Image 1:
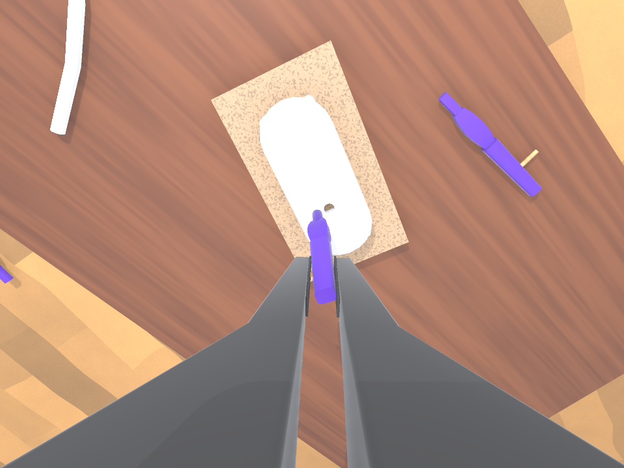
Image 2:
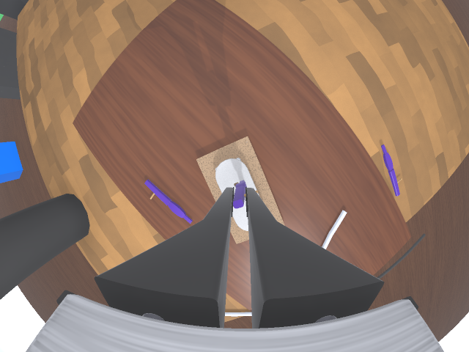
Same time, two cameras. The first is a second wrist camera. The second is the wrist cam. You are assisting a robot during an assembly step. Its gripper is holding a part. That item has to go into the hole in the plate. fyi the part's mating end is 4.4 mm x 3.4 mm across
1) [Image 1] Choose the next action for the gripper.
Roll the part 6° counterclockwise, as seen from its back end. Move the part 5.5 mm right and 1.7 mm to the near side. Then guide it straight in.
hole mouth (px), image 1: (329, 208)
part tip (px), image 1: (317, 214)
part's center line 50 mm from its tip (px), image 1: (323, 270)
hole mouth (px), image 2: (236, 184)
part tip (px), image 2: (242, 181)
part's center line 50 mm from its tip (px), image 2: (239, 197)
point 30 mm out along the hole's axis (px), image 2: (233, 192)
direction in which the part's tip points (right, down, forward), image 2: [0.07, -0.17, 0.98]
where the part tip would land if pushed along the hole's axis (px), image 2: (242, 181)
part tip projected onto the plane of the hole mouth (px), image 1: (317, 214)
